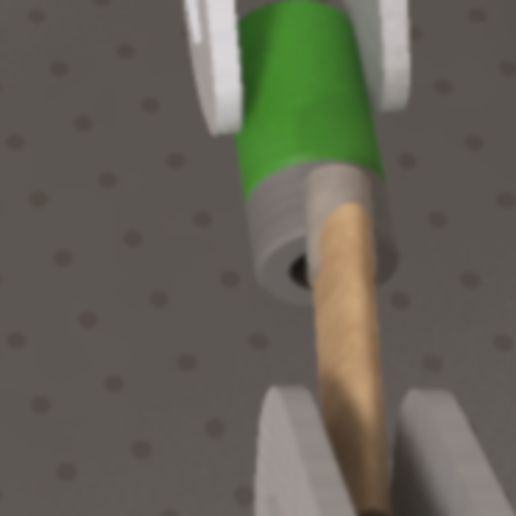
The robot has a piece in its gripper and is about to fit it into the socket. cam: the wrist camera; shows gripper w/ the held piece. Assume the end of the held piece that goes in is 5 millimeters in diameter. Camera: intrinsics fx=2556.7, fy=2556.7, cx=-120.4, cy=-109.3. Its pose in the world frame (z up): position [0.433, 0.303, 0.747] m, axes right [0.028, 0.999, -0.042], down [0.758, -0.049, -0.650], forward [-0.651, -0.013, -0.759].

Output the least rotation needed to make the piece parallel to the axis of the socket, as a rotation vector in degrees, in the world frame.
[0, -3, 5]
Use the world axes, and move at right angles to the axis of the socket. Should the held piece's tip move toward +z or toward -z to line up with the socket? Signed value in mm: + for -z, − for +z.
13.1
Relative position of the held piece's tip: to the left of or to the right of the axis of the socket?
right
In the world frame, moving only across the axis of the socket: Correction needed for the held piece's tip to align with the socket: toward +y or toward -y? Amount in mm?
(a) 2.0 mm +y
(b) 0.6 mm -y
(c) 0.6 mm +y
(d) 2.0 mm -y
c
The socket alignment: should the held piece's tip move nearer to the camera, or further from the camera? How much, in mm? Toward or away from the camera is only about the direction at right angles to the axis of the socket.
further, 13.0 mm
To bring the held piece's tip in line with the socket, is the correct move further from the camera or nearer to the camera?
further
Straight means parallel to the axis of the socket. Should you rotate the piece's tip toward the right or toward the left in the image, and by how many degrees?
Toward the left, 5°
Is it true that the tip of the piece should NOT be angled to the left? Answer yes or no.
no
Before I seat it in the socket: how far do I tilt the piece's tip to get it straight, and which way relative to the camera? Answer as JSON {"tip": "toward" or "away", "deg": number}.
{"tip": "away", "deg": 2}
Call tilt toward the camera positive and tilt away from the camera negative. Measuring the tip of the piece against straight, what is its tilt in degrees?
+2°
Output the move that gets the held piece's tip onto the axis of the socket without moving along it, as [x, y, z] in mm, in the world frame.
[0.4, 0.6, -13.1]
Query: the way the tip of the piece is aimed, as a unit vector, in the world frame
[-1.00, 0.09, 0.02]
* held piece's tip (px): (336, 181)
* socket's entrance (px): (328, 268)
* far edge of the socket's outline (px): (331, 288)
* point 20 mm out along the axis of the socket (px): (367, 493)
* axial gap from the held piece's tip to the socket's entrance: 0.9 mm
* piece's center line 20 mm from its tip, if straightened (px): (378, 412)
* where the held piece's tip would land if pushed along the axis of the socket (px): (334, 172)
